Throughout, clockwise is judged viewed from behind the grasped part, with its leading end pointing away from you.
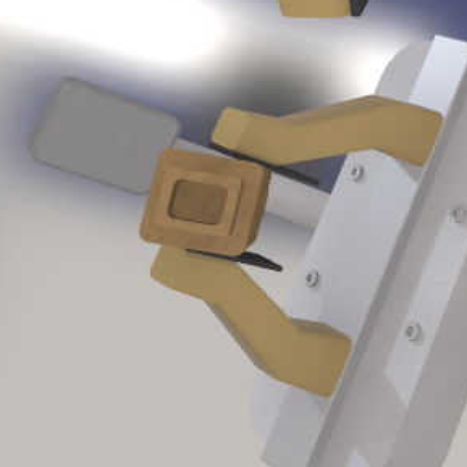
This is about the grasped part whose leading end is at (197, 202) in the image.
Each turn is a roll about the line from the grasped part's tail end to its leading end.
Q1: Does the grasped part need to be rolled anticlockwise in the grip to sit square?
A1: Yes
